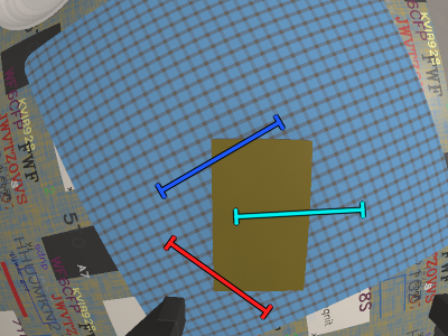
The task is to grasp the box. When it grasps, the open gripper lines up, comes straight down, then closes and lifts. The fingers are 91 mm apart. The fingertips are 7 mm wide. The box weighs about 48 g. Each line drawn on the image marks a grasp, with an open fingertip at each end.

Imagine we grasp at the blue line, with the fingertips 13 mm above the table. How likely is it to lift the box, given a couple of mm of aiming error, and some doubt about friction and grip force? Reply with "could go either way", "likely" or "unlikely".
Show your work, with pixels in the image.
Open fingertips: [160, 190] and [279, 122]
Way in: clear.
The fingers overlap it by 18 mm from their tips.
They meet a corner or a slope.
That's too steep for friction to hold.
Answer: unlikely
